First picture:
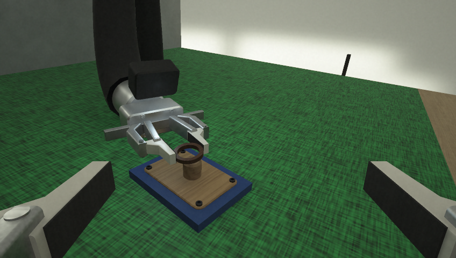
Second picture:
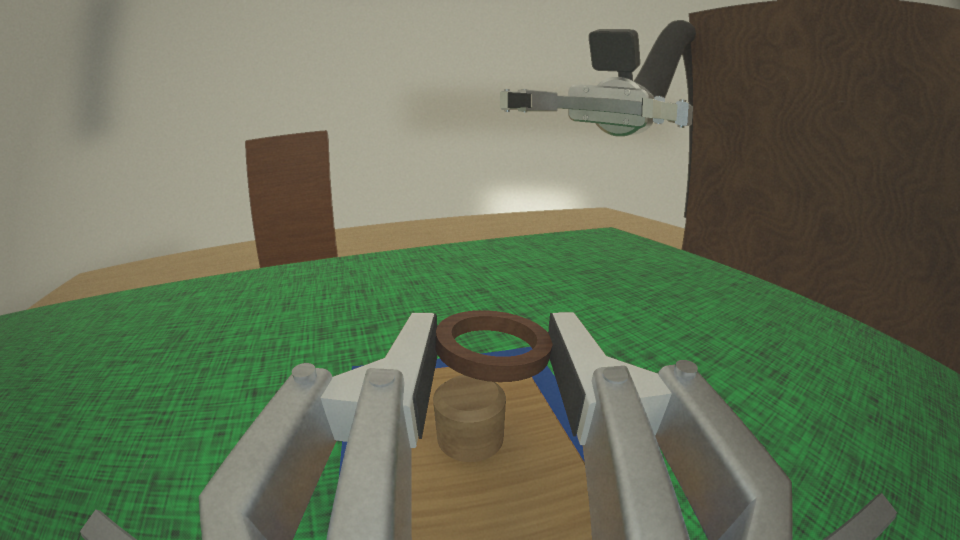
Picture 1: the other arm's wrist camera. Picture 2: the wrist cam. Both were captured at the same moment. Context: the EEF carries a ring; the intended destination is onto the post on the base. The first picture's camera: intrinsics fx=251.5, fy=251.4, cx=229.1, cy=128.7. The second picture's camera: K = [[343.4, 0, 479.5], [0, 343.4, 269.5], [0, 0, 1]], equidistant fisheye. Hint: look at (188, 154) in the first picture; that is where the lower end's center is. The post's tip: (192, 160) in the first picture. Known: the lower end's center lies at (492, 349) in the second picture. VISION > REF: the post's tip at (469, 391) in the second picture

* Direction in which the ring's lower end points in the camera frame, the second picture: [-0.10, 0.95, 0.29]
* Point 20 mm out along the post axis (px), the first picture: (192, 143)
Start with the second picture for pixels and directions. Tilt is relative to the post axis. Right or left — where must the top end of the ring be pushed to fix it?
It must be pushed to the left.
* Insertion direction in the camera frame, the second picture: [0.00, 0.94, 0.33]
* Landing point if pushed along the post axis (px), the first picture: (188, 163)
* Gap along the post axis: 10.5 mm
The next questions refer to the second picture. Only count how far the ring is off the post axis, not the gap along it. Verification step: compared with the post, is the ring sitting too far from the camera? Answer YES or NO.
YES
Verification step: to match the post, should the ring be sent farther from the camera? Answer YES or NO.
NO
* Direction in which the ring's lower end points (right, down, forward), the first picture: [-0.01, 0.85, 0.53]
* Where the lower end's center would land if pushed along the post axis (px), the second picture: (491, 382)
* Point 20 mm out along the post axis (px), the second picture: (468, 323)
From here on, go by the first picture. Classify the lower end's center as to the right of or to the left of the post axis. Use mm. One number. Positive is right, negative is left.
-3.4
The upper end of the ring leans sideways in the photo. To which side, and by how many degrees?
Left, 4°
